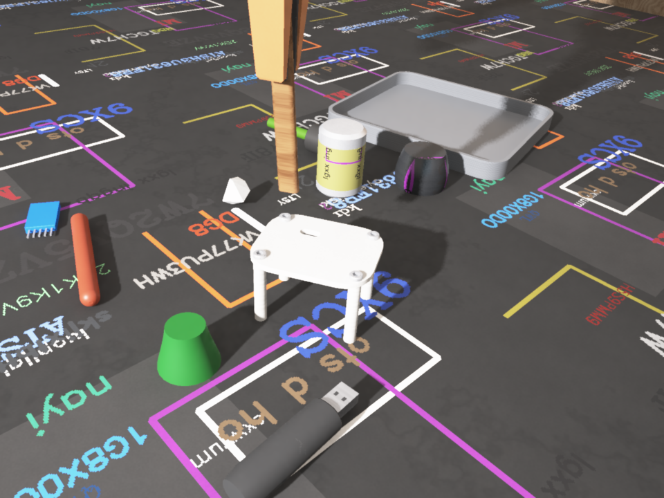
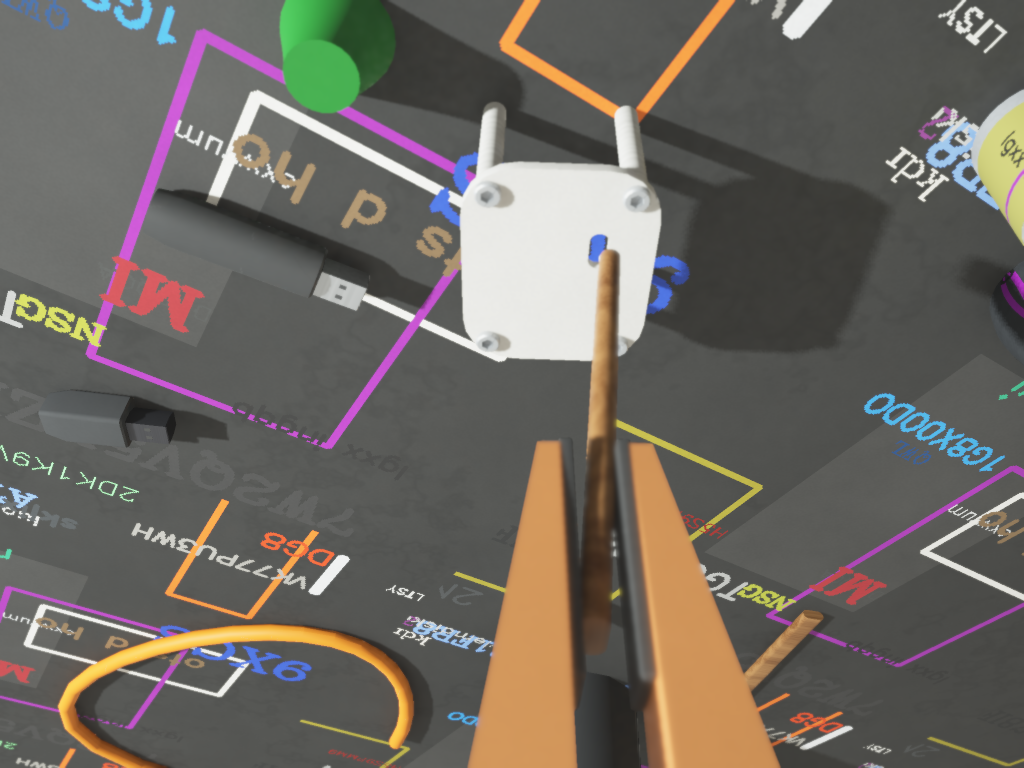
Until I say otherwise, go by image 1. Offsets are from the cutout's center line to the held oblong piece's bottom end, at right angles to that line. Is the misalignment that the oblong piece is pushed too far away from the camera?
Yes

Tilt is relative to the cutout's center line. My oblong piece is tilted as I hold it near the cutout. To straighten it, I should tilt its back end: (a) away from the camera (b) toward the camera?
a

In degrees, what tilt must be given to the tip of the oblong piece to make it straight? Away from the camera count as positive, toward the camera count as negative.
-4°

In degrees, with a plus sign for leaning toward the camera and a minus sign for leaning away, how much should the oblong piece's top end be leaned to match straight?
-4°

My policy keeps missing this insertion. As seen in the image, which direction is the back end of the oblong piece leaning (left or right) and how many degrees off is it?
Left, 3 degrees

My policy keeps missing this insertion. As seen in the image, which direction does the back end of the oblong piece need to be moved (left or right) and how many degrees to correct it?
Right, 3 degrees

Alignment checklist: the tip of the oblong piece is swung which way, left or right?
right

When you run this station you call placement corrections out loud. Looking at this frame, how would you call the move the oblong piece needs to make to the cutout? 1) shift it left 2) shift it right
2
